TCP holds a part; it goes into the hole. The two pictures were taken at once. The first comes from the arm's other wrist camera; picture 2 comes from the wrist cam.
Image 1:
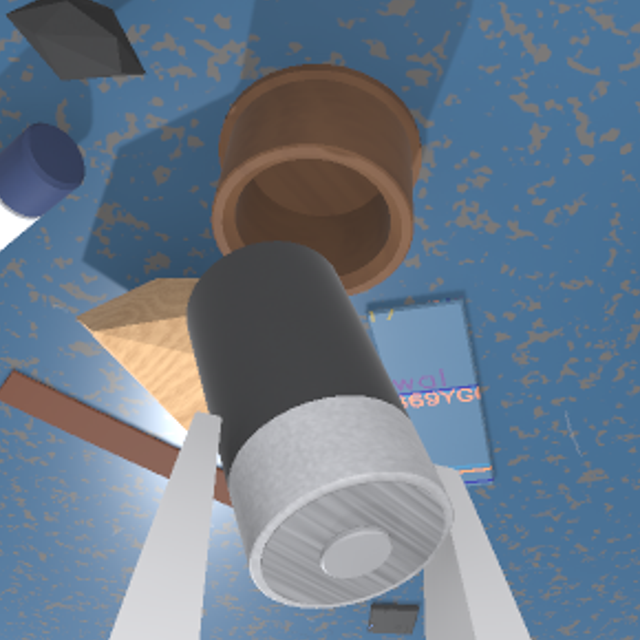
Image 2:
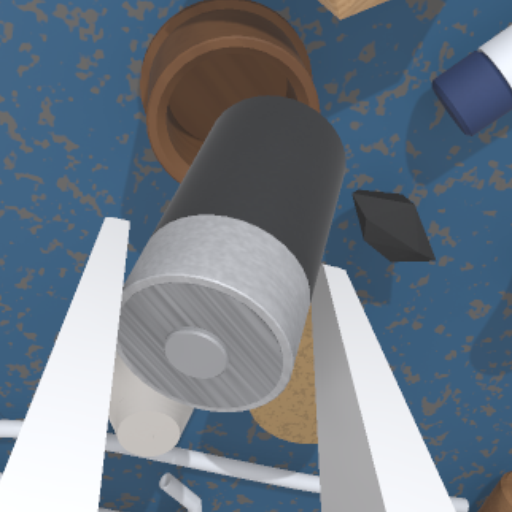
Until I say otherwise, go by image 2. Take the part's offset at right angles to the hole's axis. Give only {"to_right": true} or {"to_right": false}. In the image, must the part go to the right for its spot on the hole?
{"to_right": false}
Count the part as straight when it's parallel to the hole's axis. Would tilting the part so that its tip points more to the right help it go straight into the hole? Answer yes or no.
no
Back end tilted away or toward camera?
away
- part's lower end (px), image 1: x=264, y=308
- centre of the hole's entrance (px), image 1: x=311, y=229
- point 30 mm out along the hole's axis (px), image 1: x=298, y=353
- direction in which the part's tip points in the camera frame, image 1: [-0.26, -0.68, 0.68]
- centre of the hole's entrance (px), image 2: x=233, y=122
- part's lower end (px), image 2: x=275, y=157
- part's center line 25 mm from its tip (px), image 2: x=242, y=238
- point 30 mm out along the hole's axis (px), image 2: x=246, y=187
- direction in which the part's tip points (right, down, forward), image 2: [0.27, -0.59, 0.76]
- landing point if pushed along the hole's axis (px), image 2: x=264, y=119
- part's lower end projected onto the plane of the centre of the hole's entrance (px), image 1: x=276, y=231
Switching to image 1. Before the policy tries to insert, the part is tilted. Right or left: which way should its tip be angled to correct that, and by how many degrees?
Right, 18 degrees
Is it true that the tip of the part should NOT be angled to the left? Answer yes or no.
yes
